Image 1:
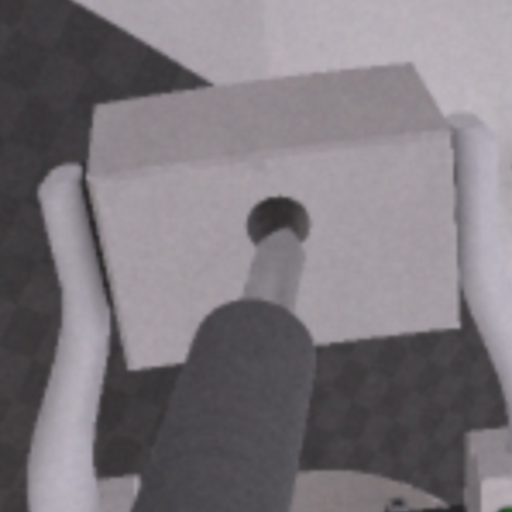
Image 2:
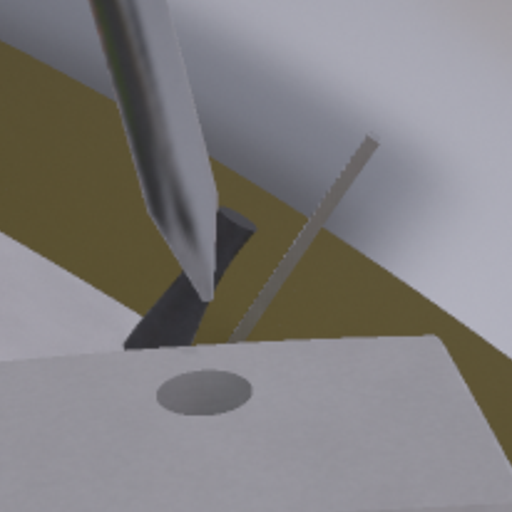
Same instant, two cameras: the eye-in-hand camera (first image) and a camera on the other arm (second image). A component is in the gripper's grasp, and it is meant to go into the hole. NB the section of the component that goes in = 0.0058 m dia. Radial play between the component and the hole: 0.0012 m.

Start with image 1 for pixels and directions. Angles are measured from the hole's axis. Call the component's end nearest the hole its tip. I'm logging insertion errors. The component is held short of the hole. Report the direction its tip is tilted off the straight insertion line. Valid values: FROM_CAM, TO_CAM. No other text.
FROM_CAM
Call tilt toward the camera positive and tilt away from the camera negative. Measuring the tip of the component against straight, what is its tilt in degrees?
-6°
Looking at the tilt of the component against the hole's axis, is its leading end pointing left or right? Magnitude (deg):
right, 10°
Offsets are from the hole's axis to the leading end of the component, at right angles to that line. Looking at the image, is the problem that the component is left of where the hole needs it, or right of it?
It's right of it.
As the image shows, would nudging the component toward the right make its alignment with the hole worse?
Yes
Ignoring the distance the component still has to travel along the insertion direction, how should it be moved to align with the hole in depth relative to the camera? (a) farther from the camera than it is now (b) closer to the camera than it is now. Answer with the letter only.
a
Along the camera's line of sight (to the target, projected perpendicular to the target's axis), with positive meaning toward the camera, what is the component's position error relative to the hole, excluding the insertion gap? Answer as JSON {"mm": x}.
{"mm": 3}
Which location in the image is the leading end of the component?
(287, 229)
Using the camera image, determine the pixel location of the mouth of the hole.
(278, 225)
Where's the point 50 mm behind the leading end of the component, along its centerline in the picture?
(230, 442)
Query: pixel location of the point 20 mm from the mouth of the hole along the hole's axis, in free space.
(294, 300)
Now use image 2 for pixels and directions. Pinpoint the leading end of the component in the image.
(208, 300)
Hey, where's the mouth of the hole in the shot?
(204, 392)
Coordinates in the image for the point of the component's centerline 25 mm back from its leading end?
(130, 11)
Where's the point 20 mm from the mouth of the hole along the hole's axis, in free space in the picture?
(189, 163)
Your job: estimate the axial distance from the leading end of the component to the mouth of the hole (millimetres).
7 mm
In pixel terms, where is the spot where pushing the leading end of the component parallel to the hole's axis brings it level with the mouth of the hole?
(212, 375)
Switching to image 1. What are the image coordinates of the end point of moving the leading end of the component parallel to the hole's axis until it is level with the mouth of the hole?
(282, 204)
